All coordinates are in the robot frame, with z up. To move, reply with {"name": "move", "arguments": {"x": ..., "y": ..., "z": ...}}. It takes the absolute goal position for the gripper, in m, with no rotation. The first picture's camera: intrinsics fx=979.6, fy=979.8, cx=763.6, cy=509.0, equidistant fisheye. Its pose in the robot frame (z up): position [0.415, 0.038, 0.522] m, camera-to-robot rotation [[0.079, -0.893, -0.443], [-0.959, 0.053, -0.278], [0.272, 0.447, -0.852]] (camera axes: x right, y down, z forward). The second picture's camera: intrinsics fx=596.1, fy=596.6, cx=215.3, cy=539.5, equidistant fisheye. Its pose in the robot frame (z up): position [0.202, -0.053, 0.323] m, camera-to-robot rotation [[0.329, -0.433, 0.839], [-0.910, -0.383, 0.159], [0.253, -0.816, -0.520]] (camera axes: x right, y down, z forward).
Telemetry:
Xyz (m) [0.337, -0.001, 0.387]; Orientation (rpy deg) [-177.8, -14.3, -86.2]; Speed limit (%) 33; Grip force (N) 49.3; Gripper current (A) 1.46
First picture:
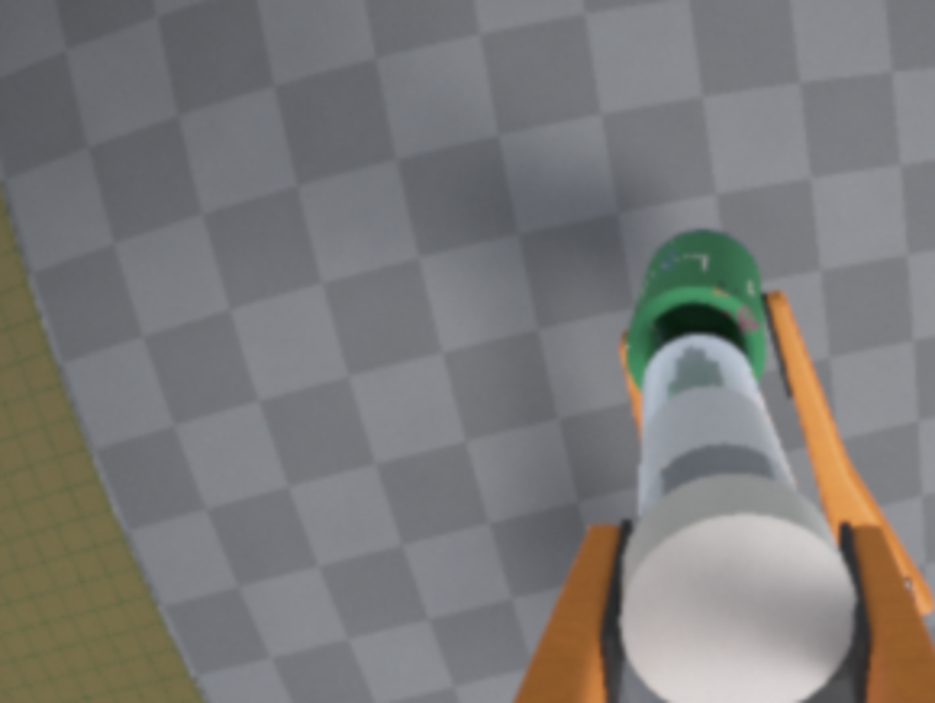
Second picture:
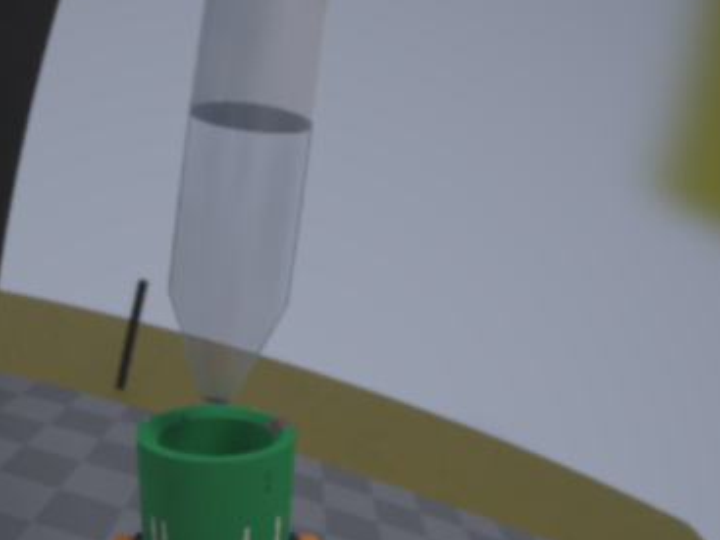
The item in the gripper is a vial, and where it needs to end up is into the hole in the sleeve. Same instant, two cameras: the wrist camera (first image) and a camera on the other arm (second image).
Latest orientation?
[-177.8, -14.3, -86.2]

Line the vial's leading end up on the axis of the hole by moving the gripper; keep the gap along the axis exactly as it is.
{"name": "move", "arguments": {"x": 0.337, "y": -0.001, "z": 0.387}}
